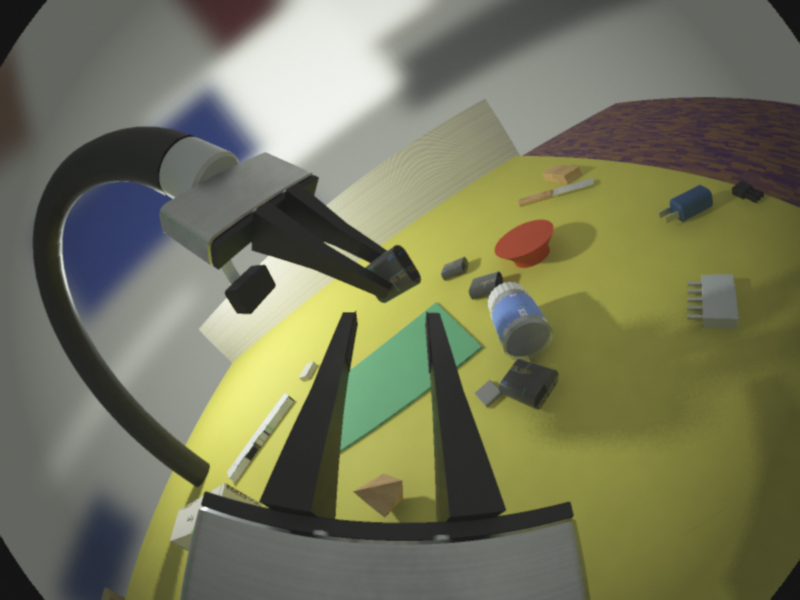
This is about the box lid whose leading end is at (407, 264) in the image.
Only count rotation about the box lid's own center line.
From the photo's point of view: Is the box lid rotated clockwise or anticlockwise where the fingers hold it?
Clockwise
